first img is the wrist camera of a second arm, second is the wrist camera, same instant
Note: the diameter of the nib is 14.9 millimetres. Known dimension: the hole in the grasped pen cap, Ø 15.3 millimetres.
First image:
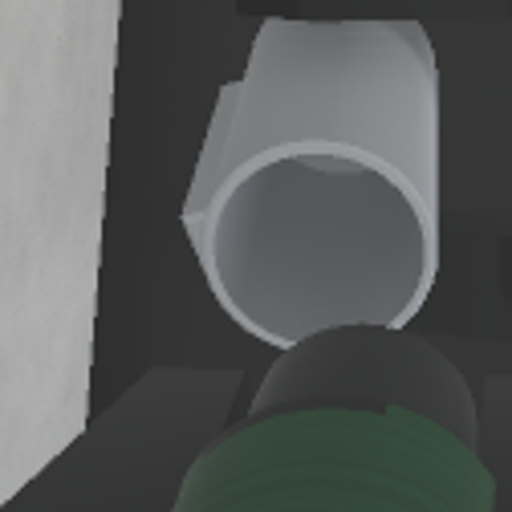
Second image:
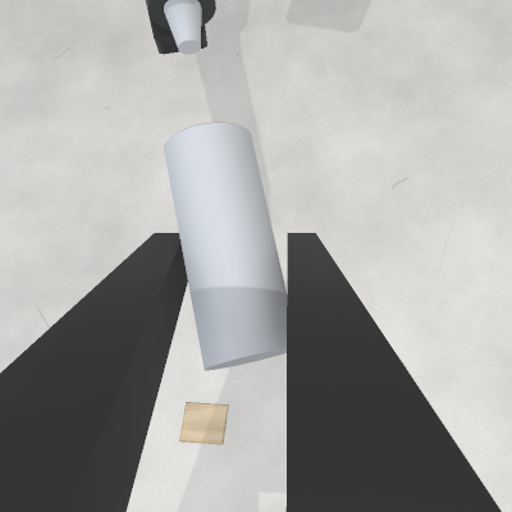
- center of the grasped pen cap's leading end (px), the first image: [320, 252]
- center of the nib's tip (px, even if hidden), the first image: [378, 358]
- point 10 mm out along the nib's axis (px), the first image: [390, 297]
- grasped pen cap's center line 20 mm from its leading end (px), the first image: [332, 157]
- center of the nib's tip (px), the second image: [189, 47]
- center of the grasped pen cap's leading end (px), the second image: [208, 142]
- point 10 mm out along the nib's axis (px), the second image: [197, 90]
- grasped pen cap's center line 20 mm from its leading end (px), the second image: [227, 238]
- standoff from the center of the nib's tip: 1.8 cm
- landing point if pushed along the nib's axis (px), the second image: [193, 64]
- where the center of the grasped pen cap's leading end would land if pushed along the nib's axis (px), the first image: [289, 357]

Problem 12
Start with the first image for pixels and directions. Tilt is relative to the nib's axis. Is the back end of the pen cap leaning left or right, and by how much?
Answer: Left, 3°
